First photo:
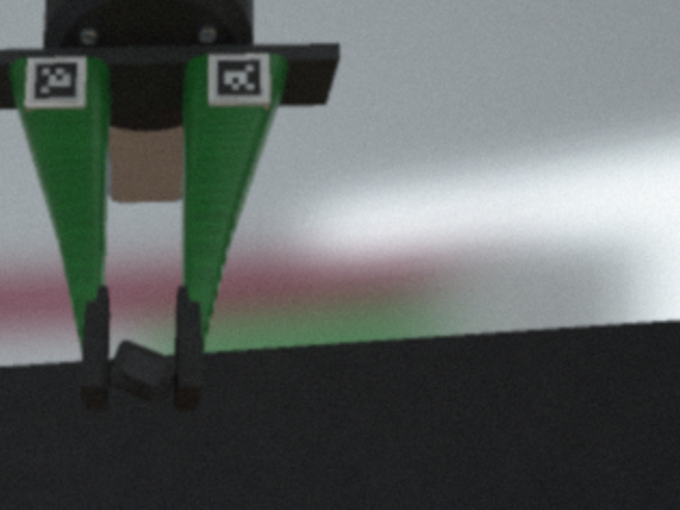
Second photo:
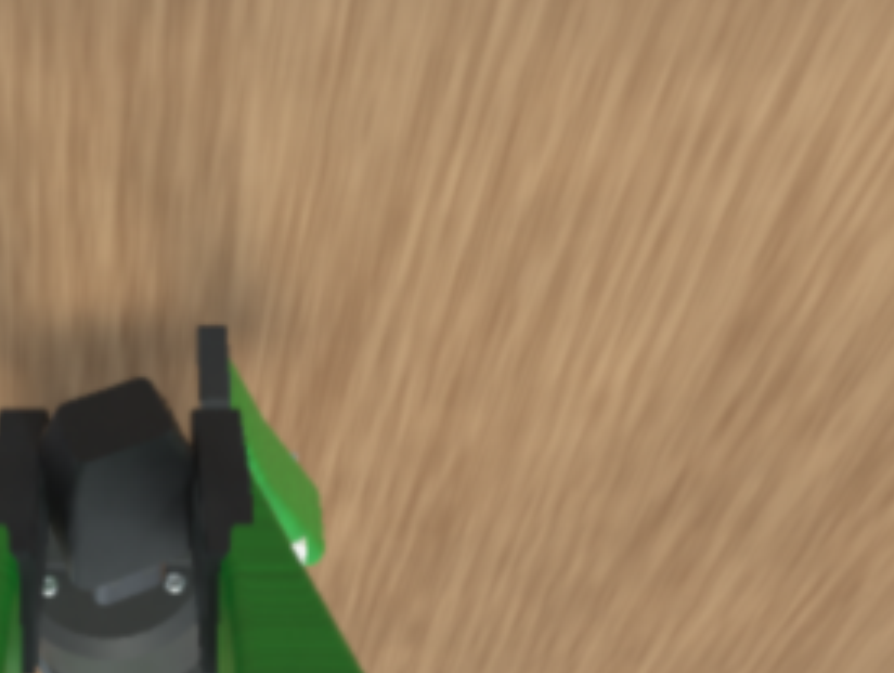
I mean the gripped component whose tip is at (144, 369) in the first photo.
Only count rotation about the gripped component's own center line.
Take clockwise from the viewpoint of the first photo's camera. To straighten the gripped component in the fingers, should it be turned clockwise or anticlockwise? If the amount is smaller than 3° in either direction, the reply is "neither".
anticlockwise
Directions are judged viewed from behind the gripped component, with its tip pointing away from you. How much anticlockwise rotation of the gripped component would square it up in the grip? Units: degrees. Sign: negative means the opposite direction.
-21
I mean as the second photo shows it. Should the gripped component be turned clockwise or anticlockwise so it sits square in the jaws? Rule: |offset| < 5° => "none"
clockwise
